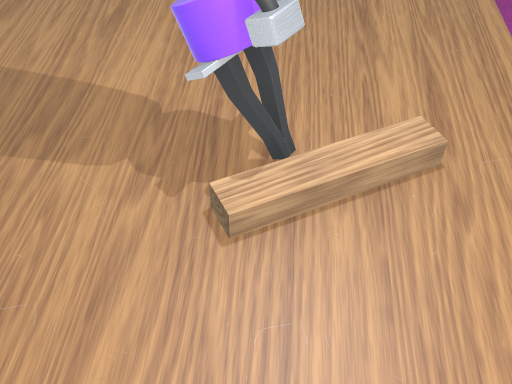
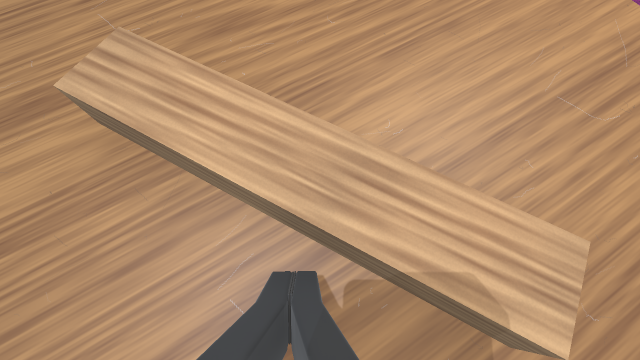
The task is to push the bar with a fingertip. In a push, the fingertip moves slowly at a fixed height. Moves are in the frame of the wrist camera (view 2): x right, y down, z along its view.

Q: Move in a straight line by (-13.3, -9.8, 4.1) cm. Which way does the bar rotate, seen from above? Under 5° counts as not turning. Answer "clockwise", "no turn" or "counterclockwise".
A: no turn

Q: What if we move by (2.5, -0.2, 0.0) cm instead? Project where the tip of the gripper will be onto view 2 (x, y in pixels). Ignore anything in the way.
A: (356, 289)

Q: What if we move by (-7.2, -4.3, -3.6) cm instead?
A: (22, 187)

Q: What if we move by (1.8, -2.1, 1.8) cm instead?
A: (338, 232)

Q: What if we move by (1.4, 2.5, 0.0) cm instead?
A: (329, 354)
